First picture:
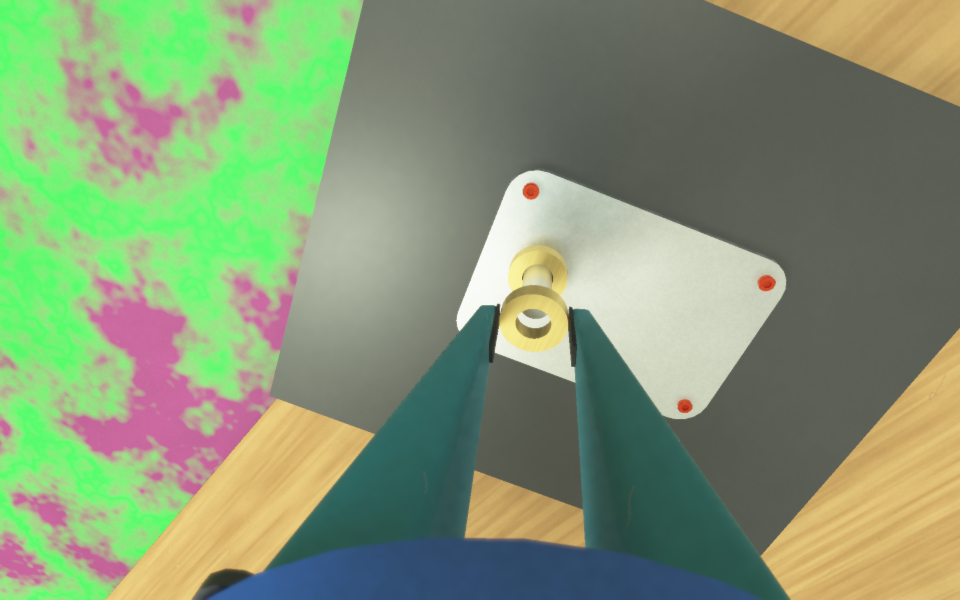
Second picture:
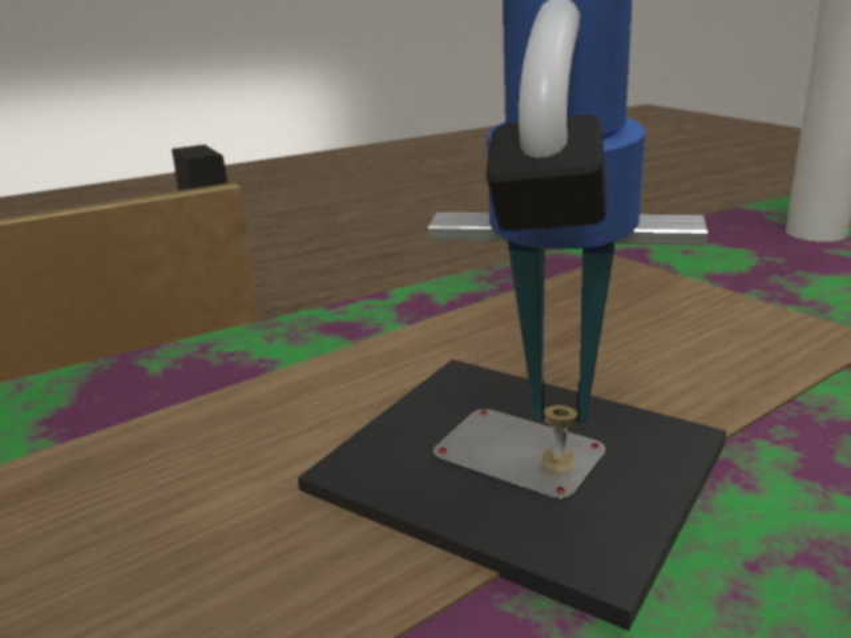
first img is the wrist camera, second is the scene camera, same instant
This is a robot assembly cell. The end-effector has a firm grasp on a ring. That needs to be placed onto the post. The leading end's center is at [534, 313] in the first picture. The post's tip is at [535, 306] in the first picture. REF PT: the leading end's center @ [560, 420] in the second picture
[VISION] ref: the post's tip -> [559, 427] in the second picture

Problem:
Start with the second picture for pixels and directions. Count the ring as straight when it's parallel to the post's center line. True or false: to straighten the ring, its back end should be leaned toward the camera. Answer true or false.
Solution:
true

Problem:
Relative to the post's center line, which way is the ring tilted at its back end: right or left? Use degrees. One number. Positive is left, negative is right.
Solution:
-1.3

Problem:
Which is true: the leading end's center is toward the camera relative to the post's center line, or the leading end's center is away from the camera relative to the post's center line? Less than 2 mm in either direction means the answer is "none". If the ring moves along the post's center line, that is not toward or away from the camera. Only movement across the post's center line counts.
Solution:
none
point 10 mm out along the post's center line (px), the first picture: [533, 328]
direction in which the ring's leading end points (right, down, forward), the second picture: [0.00, 0.94, 0.33]
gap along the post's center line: 3 mm
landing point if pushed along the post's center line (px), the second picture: [559, 427]
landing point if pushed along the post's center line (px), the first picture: [535, 306]
